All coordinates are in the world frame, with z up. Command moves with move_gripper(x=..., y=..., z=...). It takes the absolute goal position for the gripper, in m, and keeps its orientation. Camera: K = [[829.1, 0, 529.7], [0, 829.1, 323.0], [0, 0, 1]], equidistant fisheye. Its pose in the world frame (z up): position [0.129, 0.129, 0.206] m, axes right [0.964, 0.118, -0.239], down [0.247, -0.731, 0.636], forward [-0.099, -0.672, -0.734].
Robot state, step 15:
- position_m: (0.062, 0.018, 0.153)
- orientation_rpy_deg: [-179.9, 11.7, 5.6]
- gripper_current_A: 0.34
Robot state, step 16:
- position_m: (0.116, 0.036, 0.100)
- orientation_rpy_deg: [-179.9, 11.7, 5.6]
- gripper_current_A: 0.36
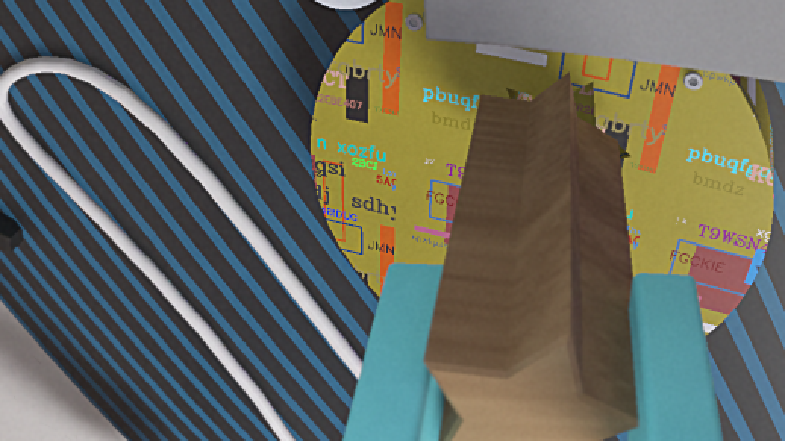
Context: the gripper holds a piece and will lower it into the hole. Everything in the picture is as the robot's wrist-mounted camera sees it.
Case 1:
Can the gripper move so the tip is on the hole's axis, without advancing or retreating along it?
move_gripper(x=0.119, y=0.031, z=0.100)

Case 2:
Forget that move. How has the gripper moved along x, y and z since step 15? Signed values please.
(0.054, 0.018, -0.053)

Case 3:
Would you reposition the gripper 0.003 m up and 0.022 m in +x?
move_gripper(x=0.138, y=0.036, z=0.103)

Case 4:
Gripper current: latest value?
0.36 A
